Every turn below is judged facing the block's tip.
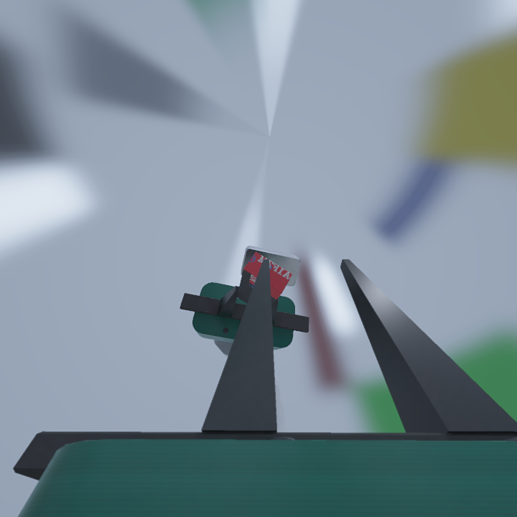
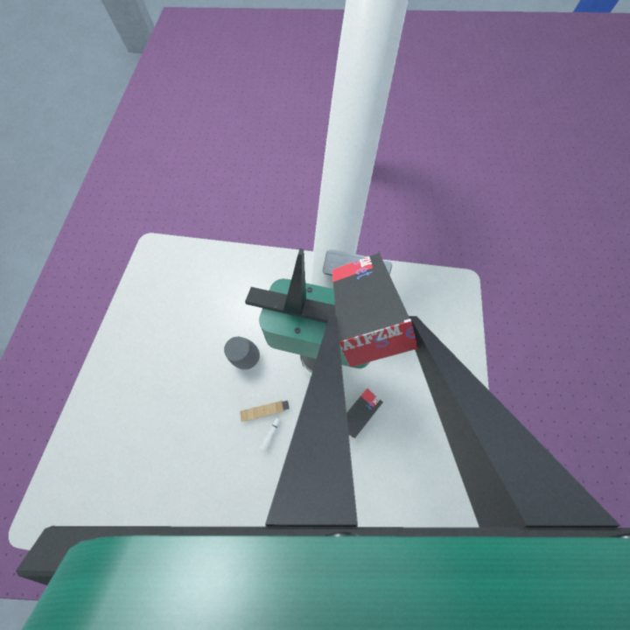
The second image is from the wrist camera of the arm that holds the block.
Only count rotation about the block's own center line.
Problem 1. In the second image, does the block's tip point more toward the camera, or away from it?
Away

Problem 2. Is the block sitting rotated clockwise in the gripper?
Yes

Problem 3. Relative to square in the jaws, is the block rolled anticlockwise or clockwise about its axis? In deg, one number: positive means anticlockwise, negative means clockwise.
-21.9
